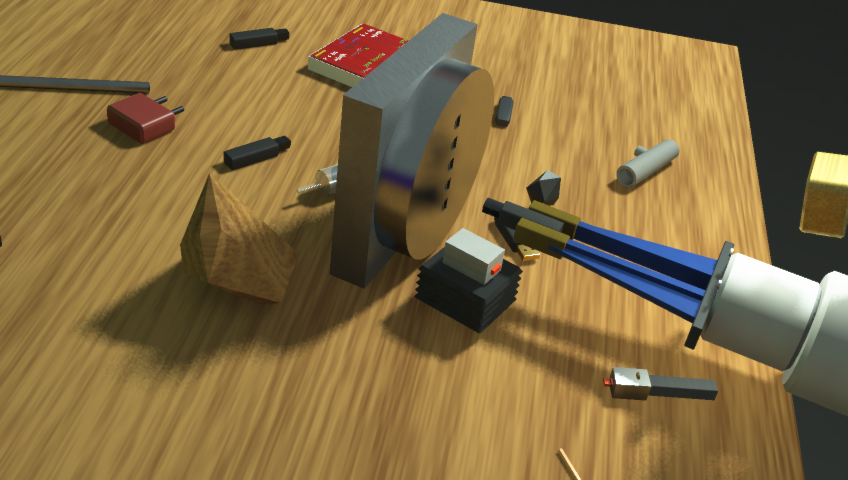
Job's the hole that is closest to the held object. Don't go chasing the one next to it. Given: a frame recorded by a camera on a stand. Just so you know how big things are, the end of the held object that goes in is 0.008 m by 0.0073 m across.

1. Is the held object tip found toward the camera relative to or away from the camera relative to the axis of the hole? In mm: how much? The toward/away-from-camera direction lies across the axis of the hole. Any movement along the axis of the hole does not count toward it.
Unclear from this view: probably between 7 mm toward and 3 mm away. A closer look or another angle would help.
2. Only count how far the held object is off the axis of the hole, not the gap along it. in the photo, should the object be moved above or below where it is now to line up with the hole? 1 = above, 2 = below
1
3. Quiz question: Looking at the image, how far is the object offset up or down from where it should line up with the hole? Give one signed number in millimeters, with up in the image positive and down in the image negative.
-3 mm
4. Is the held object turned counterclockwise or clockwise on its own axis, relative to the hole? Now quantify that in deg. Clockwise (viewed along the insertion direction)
Hard to tell from this view: somewhere between 8 deg clockwise and 29 deg counterclockwise. A closer look or another angle would help.
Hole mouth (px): (447, 185)
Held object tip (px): (484, 205)
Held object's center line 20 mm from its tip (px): (513, 216)
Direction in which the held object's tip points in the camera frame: [-0.90, -0.36, 0.26]
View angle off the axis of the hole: 74 deg
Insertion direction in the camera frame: [-0.89, -0.35, 0.29]
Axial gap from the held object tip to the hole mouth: 28 mm
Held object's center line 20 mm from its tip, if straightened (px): (513, 216)
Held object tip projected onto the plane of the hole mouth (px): (444, 190)
